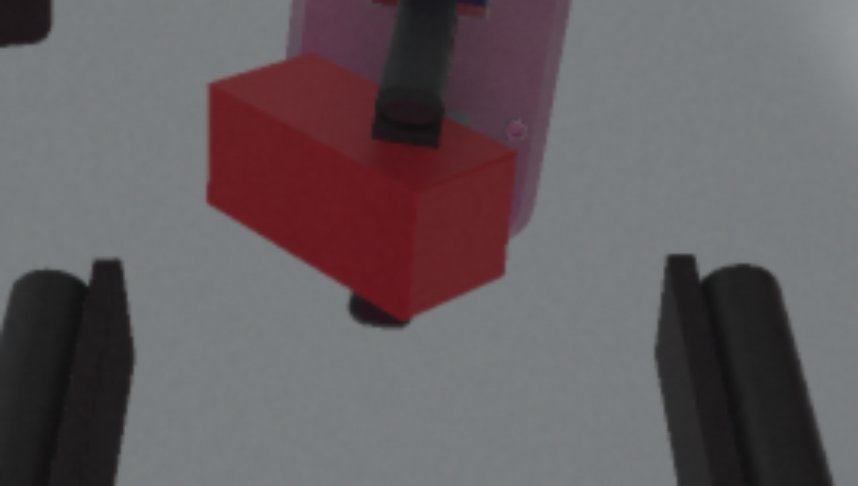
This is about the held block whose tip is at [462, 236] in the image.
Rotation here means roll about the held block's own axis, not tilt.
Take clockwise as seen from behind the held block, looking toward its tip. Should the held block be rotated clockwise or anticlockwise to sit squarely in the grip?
anticlockwise
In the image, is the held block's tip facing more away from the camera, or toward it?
toward
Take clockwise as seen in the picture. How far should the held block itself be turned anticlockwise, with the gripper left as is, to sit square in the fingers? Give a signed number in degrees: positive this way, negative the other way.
-5.3
